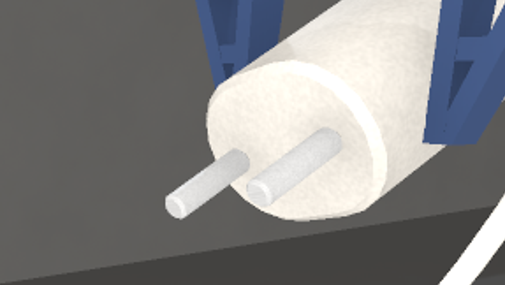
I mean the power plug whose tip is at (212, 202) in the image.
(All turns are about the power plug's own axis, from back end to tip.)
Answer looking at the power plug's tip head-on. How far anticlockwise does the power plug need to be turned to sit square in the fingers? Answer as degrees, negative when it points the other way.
-15
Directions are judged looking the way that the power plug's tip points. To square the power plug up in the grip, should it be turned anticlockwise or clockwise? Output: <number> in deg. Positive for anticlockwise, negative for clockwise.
+15
